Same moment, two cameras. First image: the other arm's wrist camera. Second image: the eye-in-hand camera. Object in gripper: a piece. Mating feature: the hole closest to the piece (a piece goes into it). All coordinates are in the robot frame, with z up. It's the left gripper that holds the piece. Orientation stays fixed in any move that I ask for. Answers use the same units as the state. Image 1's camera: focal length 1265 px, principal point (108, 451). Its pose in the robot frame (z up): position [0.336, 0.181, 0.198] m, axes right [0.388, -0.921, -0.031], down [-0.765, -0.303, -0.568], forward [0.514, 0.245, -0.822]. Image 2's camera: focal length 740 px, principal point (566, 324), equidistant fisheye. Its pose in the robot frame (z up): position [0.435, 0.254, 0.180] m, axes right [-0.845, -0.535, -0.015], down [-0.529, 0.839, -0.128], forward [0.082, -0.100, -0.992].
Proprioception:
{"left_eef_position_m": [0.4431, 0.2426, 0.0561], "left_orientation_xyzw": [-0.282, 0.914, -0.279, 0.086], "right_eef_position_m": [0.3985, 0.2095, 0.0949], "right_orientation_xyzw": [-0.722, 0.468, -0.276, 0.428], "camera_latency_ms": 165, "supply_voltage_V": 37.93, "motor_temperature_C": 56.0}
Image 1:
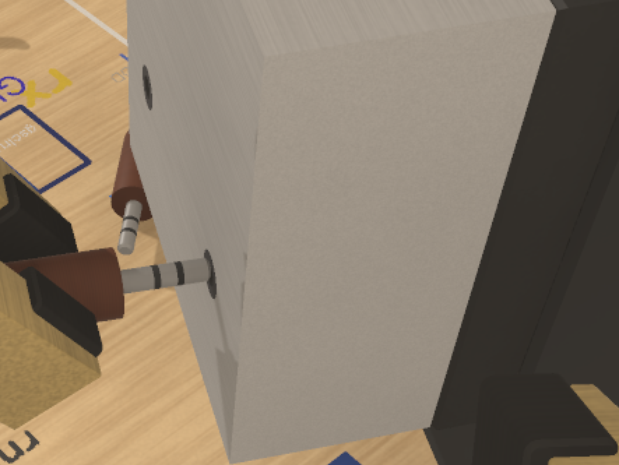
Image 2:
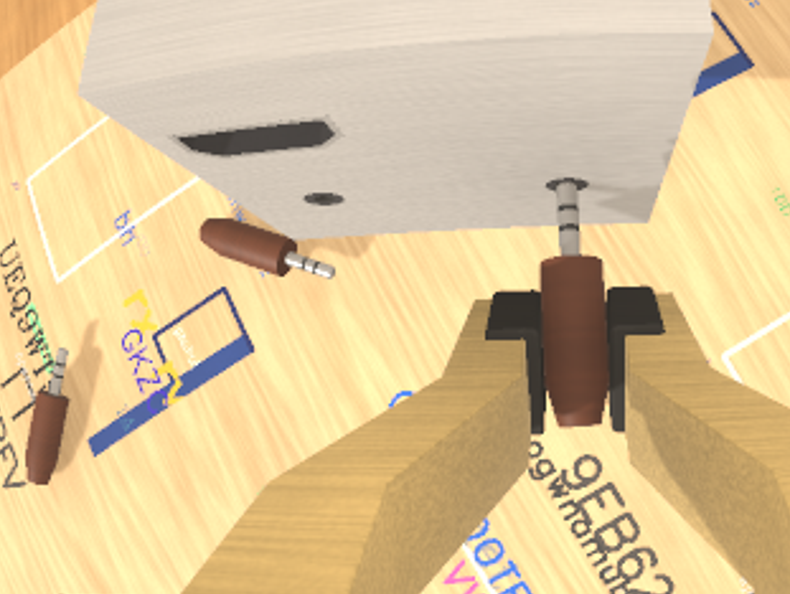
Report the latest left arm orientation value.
[-0.282, 0.914, -0.279, 0.086]
